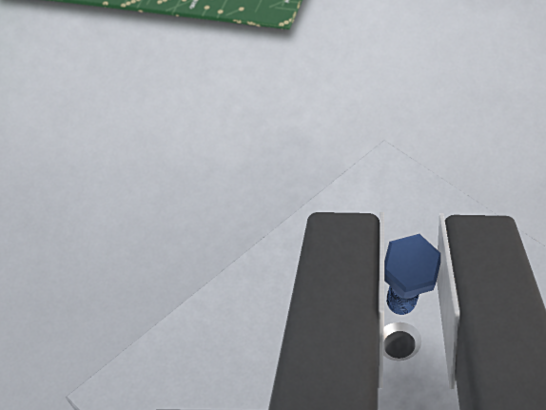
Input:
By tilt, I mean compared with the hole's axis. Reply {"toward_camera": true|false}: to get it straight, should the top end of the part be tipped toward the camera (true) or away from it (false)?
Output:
{"toward_camera": false}

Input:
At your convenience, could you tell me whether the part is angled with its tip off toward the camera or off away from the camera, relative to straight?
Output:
Away

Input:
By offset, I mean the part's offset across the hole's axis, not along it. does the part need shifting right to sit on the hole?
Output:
no

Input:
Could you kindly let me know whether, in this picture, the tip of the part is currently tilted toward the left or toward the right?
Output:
The tip is tilted toward the left.

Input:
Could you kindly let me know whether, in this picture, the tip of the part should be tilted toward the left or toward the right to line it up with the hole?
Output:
The tip should be tilted toward the right.

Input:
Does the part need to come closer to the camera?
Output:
Yes.
